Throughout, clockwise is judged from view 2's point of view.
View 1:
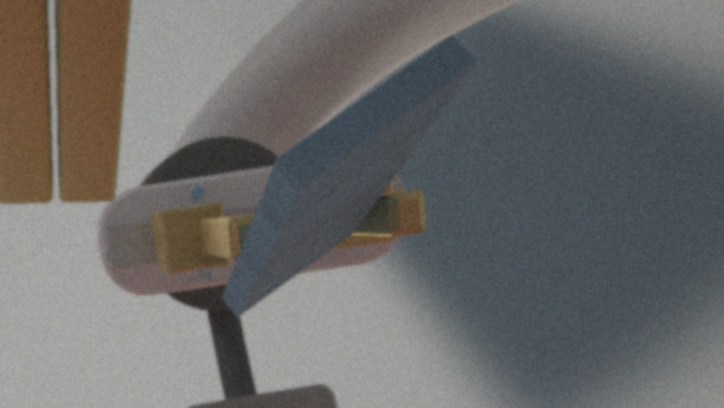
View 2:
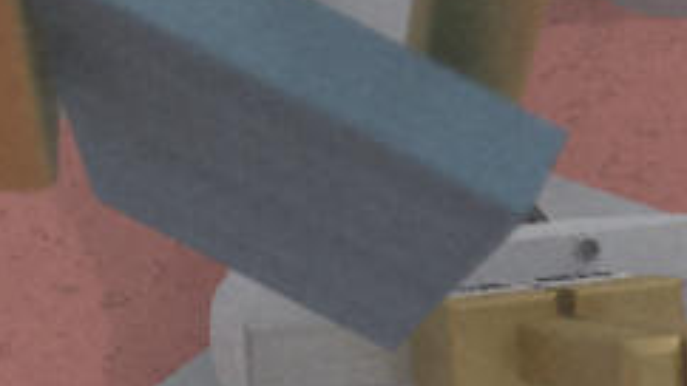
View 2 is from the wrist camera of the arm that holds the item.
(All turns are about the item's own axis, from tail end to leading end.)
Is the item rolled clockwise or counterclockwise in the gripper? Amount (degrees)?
Clockwise, 28°
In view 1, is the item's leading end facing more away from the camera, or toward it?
Toward
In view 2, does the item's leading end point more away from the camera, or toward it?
Away
